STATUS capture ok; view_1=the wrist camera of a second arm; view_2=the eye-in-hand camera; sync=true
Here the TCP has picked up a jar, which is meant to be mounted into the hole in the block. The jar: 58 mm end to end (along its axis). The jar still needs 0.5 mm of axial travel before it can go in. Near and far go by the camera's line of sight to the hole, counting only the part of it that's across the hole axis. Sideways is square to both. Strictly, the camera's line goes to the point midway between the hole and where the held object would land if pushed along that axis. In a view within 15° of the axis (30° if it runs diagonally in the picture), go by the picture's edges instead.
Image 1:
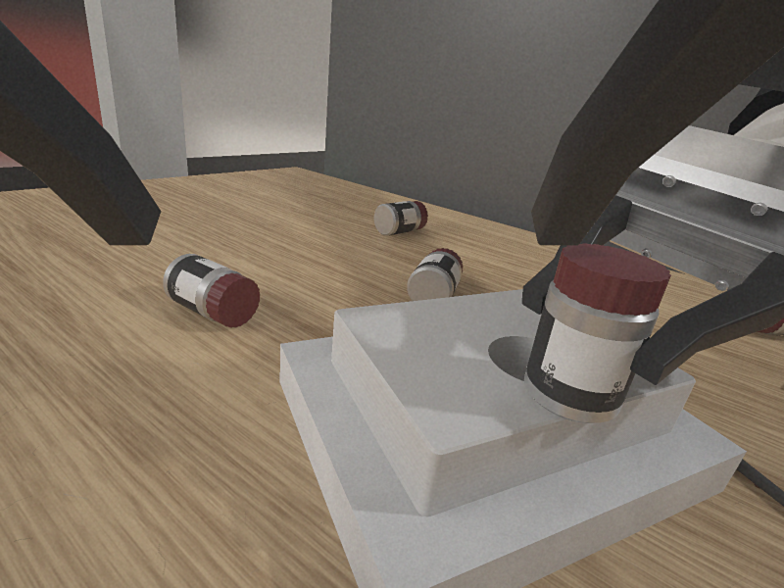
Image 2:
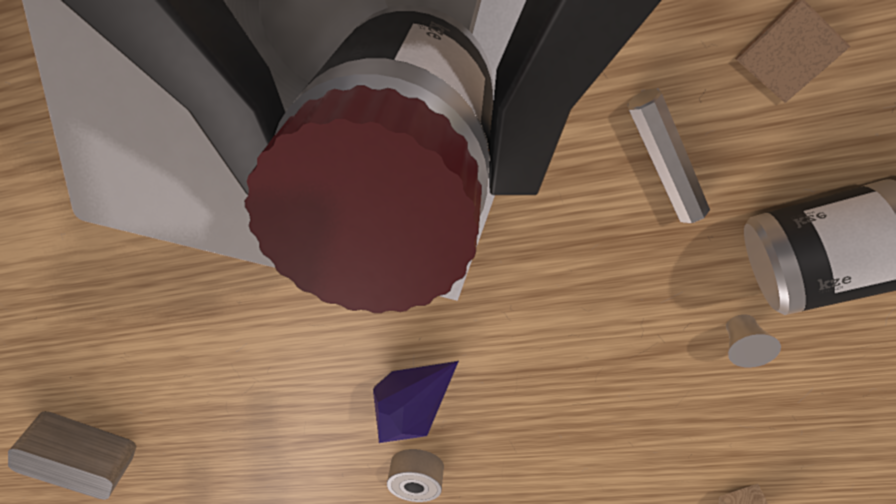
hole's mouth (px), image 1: [532, 359]
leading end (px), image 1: [569, 394]
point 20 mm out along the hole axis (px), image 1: [544, 320]
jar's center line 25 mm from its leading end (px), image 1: [587, 342]
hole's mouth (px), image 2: [308, 40]
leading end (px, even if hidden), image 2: [415, 87]
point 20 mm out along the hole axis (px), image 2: [278, 67]
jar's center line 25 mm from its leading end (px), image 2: [397, 133]
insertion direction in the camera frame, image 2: [0.09, -0.60, 0.80]
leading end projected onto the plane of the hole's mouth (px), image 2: [415, 86]
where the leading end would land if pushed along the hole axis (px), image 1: [569, 395]

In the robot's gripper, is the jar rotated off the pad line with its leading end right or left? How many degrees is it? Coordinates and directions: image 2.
5.2 deg right

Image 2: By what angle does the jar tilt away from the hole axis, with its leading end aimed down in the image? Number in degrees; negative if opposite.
-1.2

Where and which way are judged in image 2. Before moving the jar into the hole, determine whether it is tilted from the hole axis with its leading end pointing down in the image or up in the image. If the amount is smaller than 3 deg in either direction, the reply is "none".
none

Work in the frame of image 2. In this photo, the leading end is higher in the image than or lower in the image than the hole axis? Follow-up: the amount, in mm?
10.0 mm lower

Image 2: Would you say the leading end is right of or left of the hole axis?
right

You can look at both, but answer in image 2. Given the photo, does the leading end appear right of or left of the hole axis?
right

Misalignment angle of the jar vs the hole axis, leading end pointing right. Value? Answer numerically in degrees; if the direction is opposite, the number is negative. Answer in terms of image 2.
0.0
